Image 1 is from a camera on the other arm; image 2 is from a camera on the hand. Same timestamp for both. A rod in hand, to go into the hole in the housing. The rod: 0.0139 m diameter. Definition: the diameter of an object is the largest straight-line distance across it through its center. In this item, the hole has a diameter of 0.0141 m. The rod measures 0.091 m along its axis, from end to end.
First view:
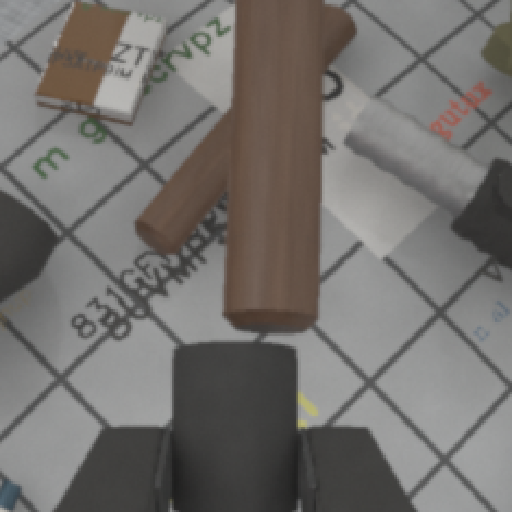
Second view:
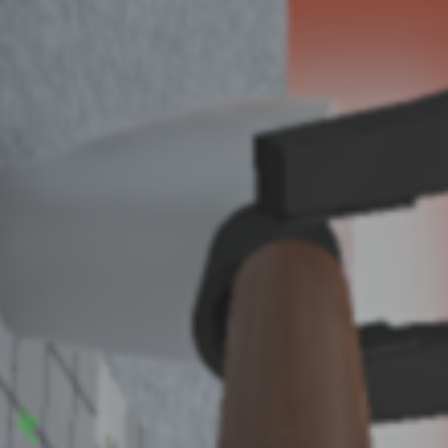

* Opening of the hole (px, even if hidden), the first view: (235, 351)
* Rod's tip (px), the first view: (270, 329)
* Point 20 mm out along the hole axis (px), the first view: (235, 221)
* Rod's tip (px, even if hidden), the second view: (291, 293)
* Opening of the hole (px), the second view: (267, 327)
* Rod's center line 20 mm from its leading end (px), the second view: (292, 346)
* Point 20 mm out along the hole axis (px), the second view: (259, 388)
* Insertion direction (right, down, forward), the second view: [0.03, -0.47, 0.88]
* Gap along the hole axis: 2.7 mm
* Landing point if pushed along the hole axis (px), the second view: (292, 286)
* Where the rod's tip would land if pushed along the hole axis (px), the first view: (270, 347)

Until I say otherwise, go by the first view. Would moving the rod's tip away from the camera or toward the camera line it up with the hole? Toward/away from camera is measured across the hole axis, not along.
Away

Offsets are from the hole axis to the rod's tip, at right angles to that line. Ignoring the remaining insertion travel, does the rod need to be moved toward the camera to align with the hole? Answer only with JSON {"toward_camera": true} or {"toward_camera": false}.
{"toward_camera": false}

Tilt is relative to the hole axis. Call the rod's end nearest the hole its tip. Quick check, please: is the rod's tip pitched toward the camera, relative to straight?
No

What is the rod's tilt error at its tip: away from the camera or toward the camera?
The tip is off by 2.0° away from the camera.
